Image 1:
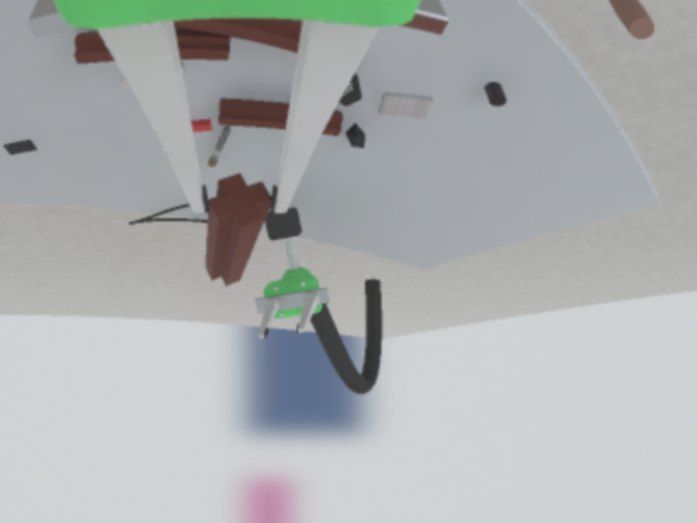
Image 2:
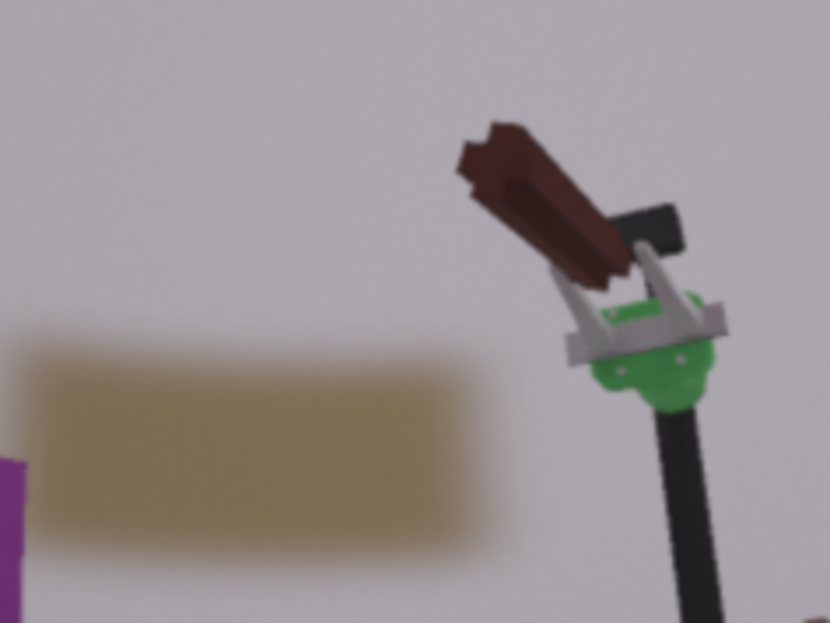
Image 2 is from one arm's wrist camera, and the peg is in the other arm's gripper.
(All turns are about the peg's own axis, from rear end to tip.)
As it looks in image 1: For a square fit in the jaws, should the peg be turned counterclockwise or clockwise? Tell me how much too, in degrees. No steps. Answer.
Clockwise, 23.3°

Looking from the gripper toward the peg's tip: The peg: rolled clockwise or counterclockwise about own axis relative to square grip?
Counterclockwise
